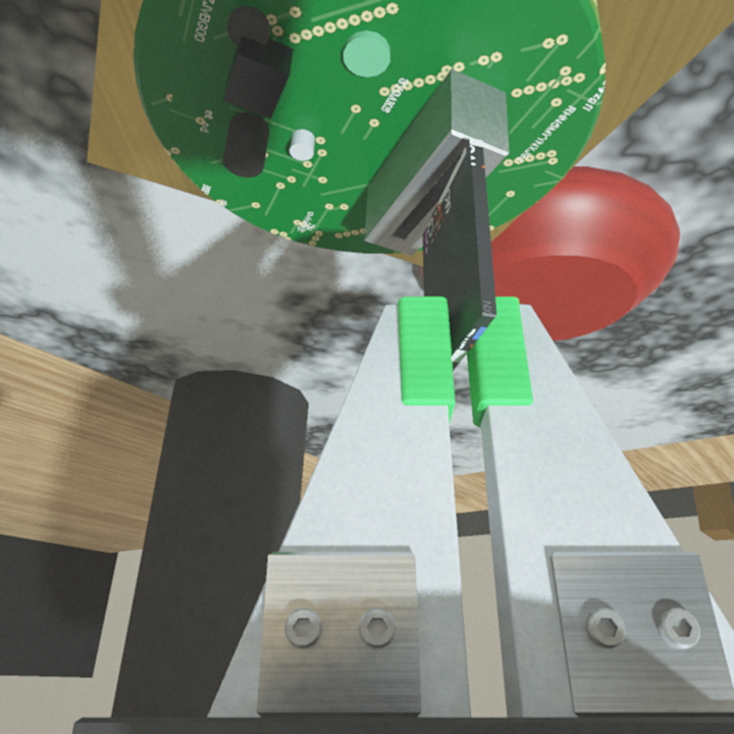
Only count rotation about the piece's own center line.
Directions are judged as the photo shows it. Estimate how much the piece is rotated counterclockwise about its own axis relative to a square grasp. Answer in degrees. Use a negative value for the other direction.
-13
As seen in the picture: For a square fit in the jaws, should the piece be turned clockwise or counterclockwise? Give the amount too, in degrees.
counterclockwise, 13 degrees
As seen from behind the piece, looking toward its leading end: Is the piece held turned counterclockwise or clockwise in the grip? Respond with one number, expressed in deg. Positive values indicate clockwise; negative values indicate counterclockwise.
+13
